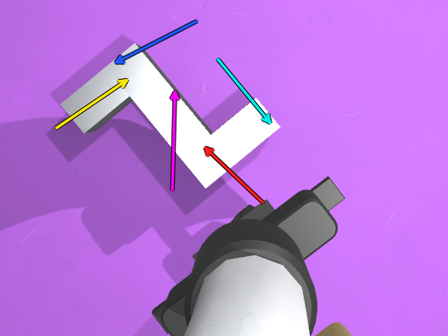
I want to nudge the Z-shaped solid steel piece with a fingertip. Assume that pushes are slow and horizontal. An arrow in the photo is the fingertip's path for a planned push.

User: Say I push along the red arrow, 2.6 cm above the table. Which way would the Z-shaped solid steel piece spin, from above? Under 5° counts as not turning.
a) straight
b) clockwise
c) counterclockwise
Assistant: a
